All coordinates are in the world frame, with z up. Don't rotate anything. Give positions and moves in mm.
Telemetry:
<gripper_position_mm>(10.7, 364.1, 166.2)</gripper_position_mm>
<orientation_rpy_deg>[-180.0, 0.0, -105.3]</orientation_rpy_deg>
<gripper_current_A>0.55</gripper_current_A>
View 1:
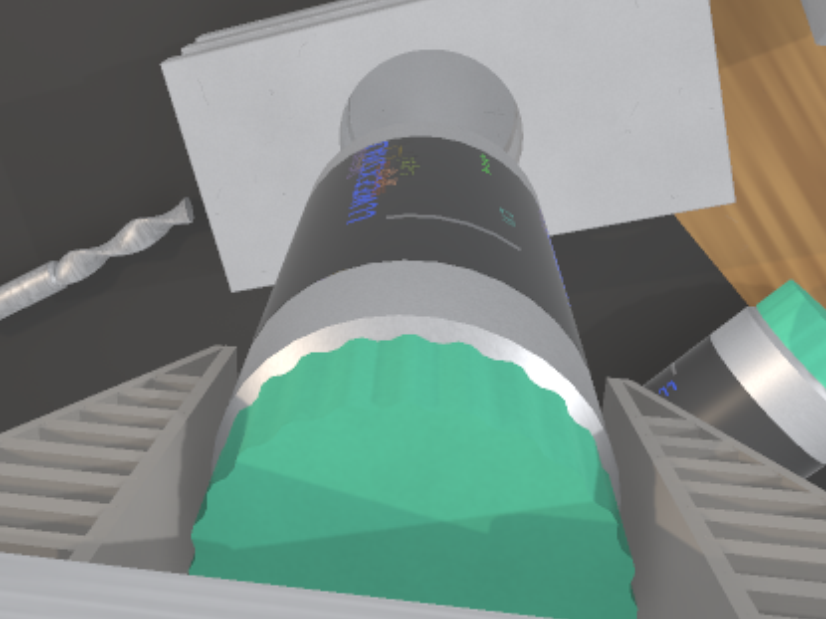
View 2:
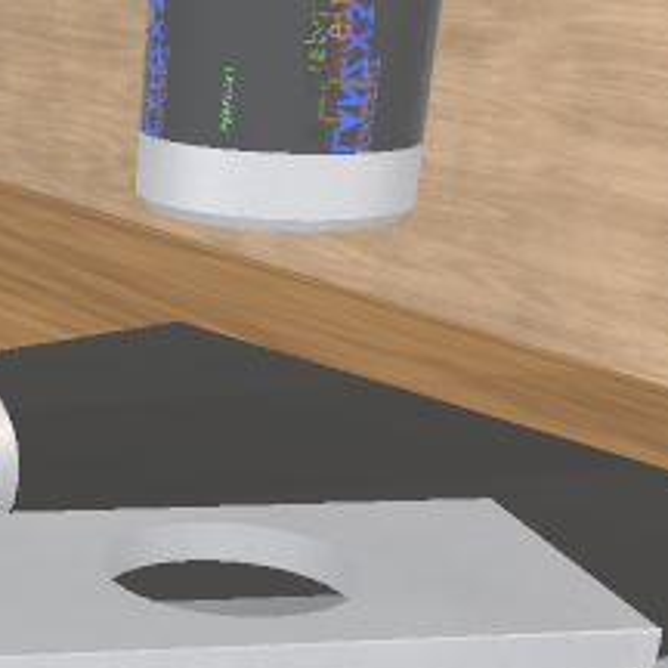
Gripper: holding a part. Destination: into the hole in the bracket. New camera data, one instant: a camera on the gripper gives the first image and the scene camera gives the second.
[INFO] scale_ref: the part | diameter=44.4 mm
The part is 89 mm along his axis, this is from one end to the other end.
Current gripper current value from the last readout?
0.55 A

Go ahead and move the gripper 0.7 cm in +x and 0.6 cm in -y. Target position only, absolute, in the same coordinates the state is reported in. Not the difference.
(17.7, 358.1, 166.2)
